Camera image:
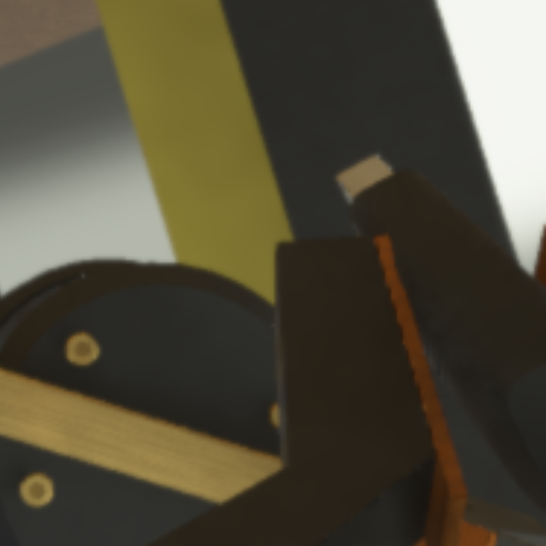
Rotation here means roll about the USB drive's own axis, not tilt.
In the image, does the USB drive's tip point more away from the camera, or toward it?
away

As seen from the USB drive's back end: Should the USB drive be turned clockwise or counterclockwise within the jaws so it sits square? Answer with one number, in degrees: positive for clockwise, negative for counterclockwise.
25

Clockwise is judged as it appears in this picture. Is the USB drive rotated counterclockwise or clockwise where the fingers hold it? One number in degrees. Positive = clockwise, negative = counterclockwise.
-25
